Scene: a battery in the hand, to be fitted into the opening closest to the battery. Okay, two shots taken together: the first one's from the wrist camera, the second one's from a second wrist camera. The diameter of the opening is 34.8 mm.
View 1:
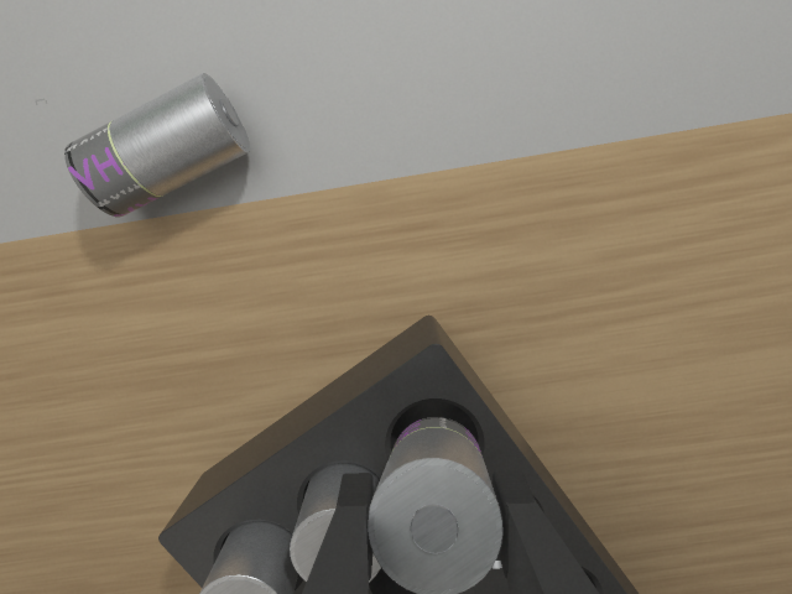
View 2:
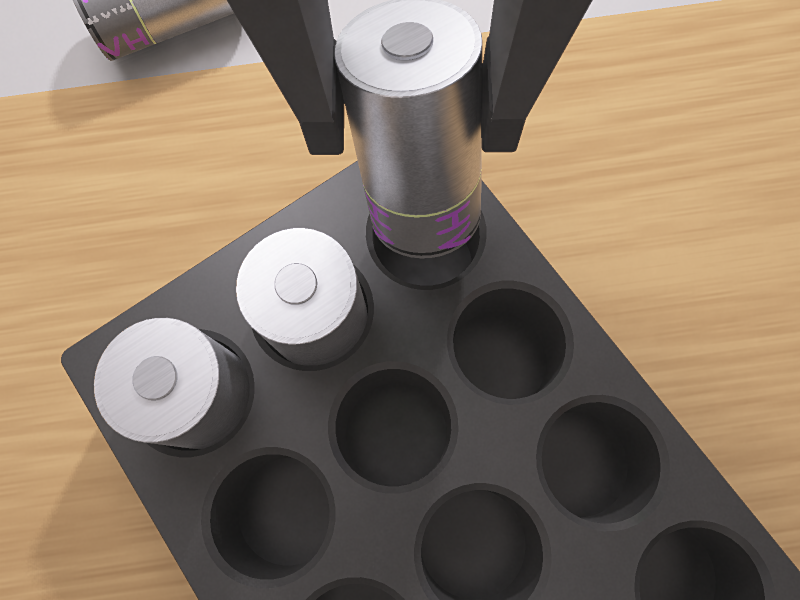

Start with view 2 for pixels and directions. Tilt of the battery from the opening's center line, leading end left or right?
Right
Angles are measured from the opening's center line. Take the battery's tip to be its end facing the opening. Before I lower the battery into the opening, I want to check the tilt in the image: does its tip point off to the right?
Yes
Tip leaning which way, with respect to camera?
Toward the camera.
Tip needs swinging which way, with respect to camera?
Away from the camera.
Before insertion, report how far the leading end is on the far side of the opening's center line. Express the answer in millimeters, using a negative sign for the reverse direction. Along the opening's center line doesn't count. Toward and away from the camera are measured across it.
0
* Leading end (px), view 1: (436, 462)
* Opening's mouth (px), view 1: (434, 445)
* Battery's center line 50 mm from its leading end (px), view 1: (434, 511)
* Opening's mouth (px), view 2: (426, 231)
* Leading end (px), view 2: (425, 213)
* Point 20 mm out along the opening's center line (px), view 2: (427, 207)
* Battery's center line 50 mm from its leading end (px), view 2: (411, 82)
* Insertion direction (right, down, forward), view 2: [0.01, 0.26, 0.97]
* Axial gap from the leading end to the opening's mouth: 14 mm
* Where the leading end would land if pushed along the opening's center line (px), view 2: (425, 230)
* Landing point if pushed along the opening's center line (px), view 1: (434, 444)
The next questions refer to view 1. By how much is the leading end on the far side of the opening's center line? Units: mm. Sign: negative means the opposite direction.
-1
